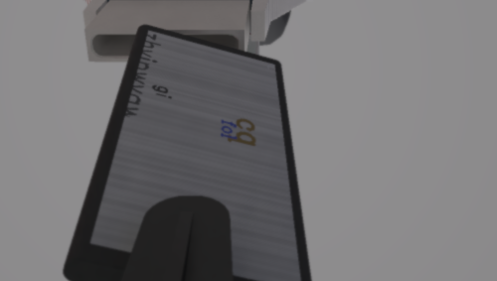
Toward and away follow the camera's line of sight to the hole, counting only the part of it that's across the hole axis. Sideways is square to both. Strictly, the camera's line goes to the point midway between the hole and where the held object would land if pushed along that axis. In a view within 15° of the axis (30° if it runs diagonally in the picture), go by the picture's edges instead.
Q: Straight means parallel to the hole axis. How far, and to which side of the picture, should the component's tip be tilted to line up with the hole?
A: 7° to the right
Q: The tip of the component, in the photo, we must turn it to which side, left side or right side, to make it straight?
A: right
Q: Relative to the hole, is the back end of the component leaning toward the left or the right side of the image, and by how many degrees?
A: Toward the right side, 7 degrees
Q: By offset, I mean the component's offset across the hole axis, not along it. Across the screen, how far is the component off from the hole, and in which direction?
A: 17.8 mm to the right
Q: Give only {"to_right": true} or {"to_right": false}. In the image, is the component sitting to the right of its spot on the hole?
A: {"to_right": true}
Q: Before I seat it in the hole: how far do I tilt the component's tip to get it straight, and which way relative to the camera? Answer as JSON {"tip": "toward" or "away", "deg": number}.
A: {"tip": "away", "deg": 4}
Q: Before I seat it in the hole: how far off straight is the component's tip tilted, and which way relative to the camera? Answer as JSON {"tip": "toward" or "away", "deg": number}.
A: {"tip": "toward", "deg": 4}
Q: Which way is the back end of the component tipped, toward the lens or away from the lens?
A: Away from the lens
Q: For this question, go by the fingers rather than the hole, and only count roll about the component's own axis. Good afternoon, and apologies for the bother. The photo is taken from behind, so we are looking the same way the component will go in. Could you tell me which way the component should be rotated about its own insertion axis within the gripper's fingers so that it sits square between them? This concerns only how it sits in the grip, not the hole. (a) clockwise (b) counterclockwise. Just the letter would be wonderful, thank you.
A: b
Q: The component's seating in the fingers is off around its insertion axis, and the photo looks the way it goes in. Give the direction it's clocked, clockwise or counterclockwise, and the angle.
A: clockwise, 19°
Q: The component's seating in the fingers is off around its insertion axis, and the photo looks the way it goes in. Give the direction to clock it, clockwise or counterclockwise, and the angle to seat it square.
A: counterclockwise, 19°
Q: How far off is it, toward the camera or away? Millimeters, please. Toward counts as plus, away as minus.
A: +7.2 mm
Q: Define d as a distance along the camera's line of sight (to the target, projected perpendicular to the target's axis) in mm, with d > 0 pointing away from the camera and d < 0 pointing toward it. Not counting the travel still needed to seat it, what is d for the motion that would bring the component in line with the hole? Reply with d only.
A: 7.2
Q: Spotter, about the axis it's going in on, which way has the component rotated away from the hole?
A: Clockwise
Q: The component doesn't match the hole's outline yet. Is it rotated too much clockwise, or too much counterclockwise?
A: It's rotated too much clockwise.
